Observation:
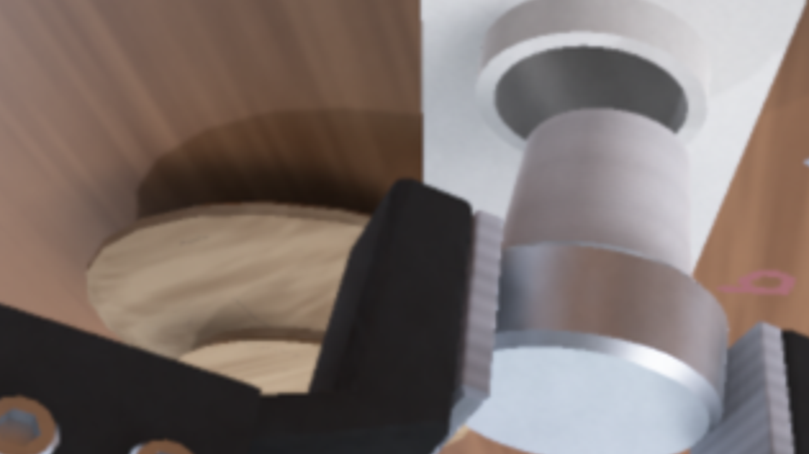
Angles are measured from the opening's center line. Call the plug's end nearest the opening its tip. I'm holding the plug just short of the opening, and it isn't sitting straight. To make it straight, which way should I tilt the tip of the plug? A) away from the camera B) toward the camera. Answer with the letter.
B

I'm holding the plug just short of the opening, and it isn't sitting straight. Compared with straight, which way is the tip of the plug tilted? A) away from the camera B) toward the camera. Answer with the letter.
A

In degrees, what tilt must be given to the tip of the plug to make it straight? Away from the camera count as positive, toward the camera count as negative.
-3°

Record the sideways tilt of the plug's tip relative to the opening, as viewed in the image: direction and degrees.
Right, 2°

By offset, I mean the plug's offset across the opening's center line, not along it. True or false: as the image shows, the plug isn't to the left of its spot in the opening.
True

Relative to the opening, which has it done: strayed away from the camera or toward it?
away

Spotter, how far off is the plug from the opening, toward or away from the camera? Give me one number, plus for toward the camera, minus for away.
-1.7 mm

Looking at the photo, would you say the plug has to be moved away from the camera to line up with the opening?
No
